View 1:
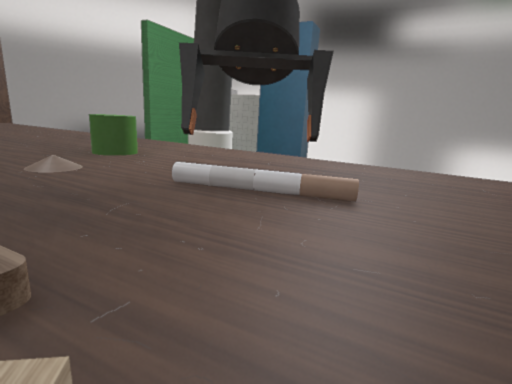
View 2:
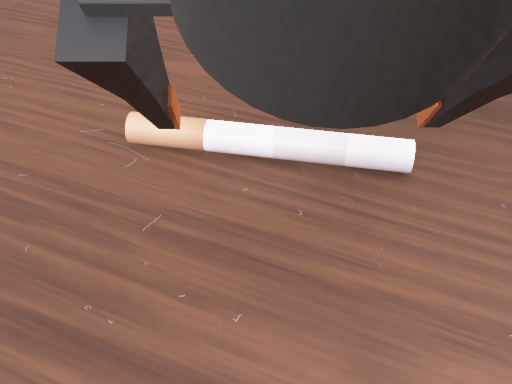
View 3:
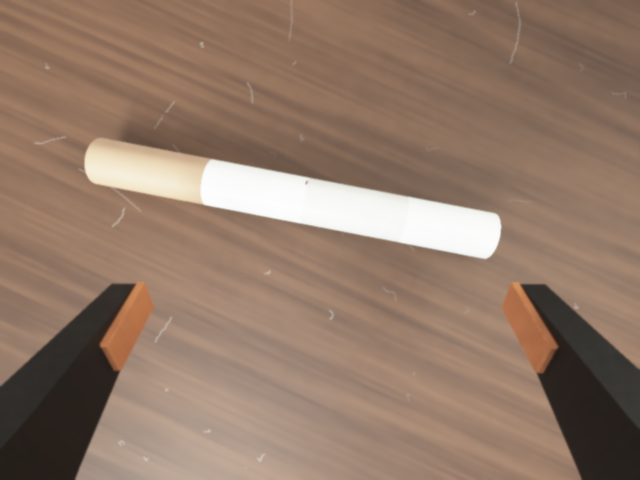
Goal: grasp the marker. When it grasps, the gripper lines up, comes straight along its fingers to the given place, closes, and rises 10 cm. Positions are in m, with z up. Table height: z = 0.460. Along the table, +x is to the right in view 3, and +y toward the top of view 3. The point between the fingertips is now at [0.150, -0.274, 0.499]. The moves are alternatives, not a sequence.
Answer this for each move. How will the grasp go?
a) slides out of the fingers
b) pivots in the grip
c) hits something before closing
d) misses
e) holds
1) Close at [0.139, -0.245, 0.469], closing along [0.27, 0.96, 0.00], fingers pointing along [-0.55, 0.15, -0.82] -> e
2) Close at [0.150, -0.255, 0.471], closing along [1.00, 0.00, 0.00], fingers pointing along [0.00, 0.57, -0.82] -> c
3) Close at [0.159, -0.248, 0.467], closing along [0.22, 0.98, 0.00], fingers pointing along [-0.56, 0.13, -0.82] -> e
